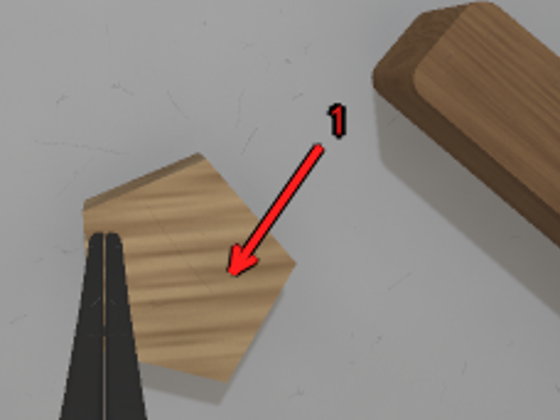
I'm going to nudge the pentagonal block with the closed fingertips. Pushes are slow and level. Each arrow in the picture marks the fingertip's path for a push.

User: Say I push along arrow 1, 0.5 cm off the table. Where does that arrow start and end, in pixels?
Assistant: From (318, 148) to (233, 270)

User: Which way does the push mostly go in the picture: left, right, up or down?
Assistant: down

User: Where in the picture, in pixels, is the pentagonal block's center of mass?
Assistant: (178, 264)

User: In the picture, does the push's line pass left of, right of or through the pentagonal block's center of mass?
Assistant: Right of it

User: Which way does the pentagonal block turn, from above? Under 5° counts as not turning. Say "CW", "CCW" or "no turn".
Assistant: CW
